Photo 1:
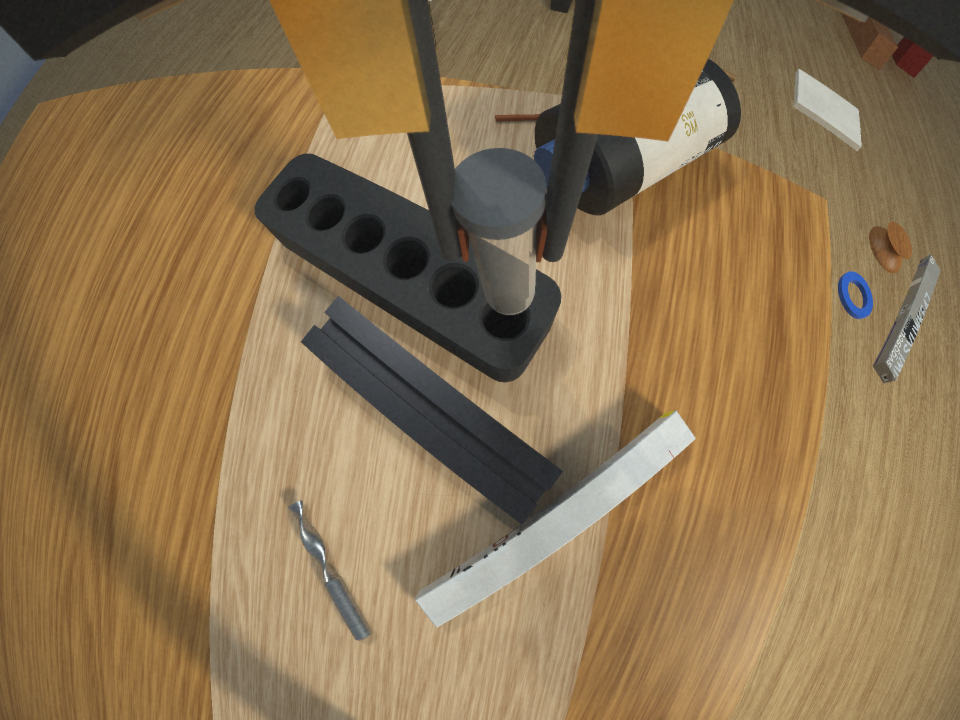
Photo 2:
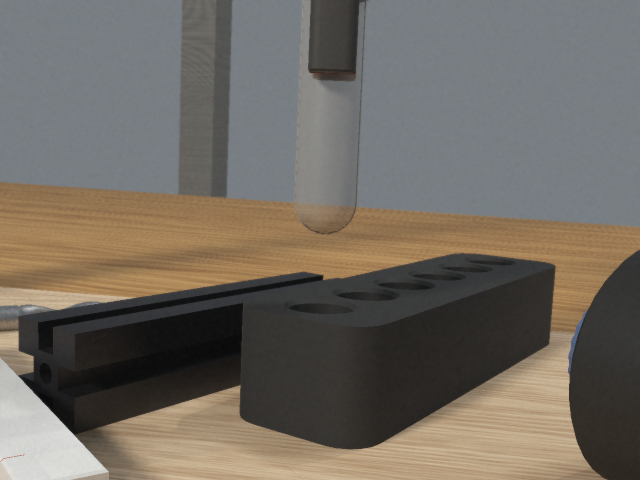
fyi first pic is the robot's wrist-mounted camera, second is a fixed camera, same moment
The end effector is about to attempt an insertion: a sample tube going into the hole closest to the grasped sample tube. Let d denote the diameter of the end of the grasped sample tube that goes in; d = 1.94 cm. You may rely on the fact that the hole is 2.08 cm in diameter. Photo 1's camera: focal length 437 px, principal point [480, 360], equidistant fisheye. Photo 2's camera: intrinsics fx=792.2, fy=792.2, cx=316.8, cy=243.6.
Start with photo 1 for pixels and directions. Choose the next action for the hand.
Swing the sample tube's back end 4° right, pivoting on its tip. Move the sample tube 0.21 cm left. Then guide it straight in.
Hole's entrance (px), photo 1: [504, 315]
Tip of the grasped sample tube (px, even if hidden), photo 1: [510, 298]
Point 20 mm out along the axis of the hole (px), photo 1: [505, 300]
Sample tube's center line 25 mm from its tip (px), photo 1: [507, 273]
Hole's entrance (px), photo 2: [321, 305]
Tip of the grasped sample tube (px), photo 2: [324, 233]
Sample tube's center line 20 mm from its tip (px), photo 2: [327, 168]
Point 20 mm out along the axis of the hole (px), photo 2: [323, 243]
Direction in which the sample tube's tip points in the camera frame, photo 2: [-0.04, 1.00, 0.07]
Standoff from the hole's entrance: 2.32 cm
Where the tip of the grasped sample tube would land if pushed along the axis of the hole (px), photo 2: [320, 307]
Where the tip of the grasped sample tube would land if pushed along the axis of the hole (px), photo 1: [509, 315]
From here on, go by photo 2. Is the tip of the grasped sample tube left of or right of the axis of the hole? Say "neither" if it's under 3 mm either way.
neither
